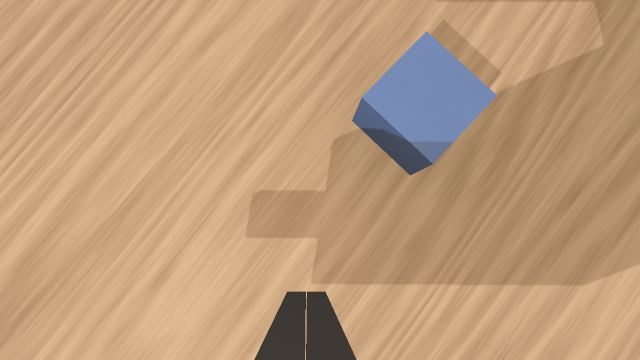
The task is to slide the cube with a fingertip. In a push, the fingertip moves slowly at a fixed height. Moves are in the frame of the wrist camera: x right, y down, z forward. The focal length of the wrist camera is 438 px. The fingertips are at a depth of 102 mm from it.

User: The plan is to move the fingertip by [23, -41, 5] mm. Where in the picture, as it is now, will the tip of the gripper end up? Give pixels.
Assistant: [400, 129]

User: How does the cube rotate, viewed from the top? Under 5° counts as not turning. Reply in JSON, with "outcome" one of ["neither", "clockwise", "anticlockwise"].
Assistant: {"outcome": "neither"}
